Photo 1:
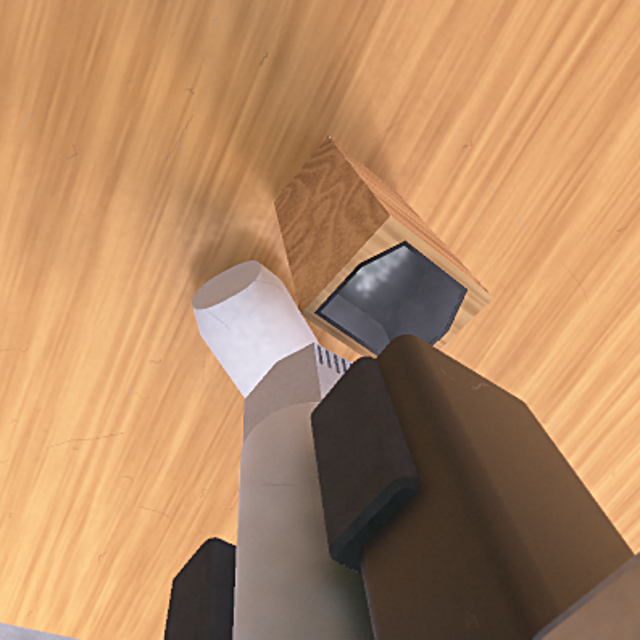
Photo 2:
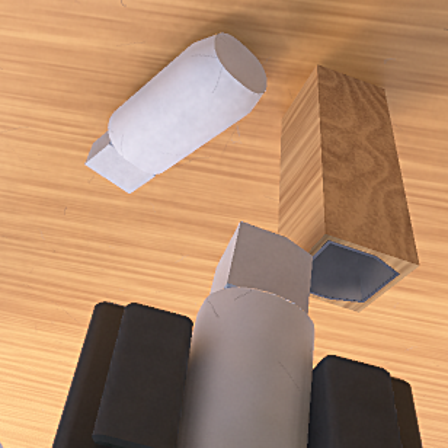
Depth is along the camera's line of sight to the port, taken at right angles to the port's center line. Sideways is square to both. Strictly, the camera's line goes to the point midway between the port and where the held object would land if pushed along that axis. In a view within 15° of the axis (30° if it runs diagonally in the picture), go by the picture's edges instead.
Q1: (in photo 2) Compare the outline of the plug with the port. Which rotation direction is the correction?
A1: Clockwise
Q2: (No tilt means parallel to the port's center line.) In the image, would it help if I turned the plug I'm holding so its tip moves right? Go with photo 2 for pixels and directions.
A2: No
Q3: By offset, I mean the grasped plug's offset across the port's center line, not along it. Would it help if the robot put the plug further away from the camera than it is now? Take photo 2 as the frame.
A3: Yes
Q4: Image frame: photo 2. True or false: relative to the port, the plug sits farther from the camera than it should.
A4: False
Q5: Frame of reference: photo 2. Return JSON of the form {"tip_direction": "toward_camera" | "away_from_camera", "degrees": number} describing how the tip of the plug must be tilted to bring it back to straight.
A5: {"tip_direction": "toward_camera", "degrees": 2}
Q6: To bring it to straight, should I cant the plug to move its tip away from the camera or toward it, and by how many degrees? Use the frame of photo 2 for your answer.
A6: Tip toward the camera, 2°
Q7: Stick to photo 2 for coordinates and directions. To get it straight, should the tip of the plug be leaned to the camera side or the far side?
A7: Lean it 2° to the camera side.
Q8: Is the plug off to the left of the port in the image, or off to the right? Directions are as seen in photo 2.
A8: It's off to the left.
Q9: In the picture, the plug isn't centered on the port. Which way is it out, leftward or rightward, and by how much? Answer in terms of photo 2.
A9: Leftward, 13 mm
